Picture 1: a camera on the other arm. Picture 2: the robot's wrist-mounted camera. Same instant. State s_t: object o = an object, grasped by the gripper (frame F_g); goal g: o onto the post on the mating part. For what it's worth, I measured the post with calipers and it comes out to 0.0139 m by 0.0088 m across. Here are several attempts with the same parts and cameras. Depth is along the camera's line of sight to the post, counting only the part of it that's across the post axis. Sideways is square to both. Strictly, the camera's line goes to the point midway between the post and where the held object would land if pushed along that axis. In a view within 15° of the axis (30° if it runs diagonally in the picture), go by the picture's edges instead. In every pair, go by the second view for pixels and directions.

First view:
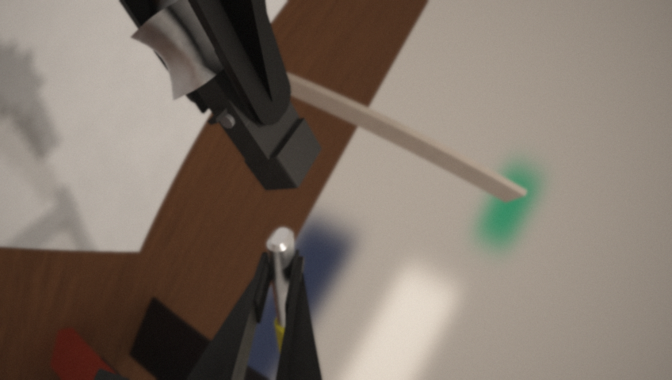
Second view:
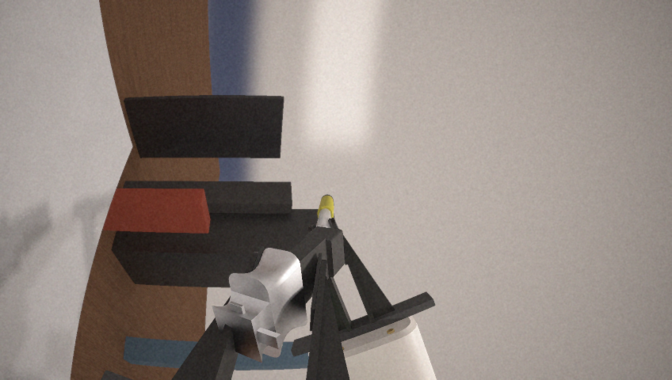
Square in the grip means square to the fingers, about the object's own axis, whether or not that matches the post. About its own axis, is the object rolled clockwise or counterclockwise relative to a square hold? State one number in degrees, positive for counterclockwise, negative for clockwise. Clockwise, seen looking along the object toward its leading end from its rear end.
10

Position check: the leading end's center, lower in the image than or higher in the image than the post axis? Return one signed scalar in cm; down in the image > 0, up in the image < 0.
-0.32

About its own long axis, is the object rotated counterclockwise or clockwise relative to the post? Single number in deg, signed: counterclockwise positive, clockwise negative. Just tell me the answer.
-5
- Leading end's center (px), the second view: (330, 245)
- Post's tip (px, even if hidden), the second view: (322, 236)
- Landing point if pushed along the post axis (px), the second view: (331, 231)

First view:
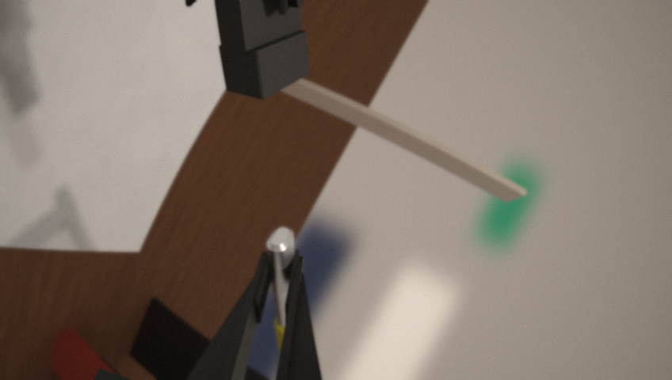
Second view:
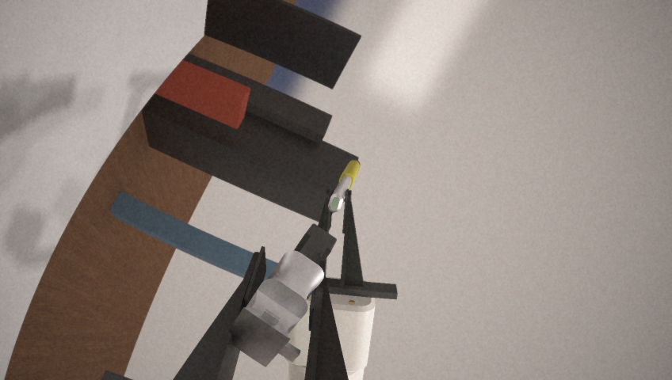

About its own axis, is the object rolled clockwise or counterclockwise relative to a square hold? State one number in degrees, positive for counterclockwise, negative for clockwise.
-27

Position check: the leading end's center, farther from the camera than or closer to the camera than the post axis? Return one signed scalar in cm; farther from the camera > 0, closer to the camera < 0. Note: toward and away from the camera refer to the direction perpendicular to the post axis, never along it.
0.28

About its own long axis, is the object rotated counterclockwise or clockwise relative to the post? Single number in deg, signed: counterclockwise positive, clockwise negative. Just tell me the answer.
-15
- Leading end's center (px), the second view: (315, 244)
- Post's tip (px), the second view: (335, 203)
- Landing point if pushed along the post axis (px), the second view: (334, 207)
